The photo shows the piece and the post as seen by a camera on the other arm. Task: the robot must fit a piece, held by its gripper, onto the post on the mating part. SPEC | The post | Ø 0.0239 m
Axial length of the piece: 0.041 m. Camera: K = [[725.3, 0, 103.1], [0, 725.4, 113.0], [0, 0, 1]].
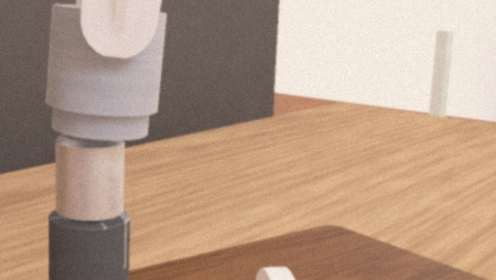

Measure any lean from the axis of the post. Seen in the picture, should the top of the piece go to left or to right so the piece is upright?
left
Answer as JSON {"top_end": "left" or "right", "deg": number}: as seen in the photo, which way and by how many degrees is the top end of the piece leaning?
{"top_end": "right", "deg": 4}
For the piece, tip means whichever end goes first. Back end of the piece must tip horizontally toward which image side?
Left
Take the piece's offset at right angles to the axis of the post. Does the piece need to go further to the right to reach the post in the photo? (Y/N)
N
